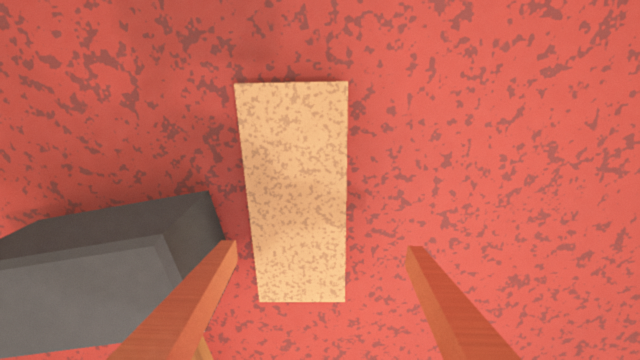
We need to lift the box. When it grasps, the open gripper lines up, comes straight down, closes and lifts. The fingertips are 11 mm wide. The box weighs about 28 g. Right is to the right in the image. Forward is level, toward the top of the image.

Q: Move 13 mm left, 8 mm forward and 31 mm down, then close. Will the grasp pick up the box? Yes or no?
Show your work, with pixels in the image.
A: Open fingertips: (229, 200) and (365, 204)
Their height above the table: 15 mm
Way in: clear.
The fingers overlap it by 5 mm from their tips.
Width at the pads: 46 mm
Once gripped, the pads press on it head-on.
Weight: about 28 g
Center of mass: (299, 199), 1 mm horizontally from the middle of where it's gripped
The pads can hold that.
Answer: Yes

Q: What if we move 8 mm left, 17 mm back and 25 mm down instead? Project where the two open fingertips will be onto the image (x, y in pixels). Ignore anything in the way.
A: (238, 250) and (372, 254)

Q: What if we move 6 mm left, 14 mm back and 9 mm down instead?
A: (232, 264) and (383, 268)

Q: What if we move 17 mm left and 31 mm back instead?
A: (206, 308) and (360, 313)

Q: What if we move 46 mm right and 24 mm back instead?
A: (350, 299) and (509, 304)

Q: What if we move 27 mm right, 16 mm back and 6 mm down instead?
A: (304, 274) and (459, 278)

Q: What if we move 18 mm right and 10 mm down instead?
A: (285, 237) and (442, 242)

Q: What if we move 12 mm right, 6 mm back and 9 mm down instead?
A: (270, 249) and (426, 254)
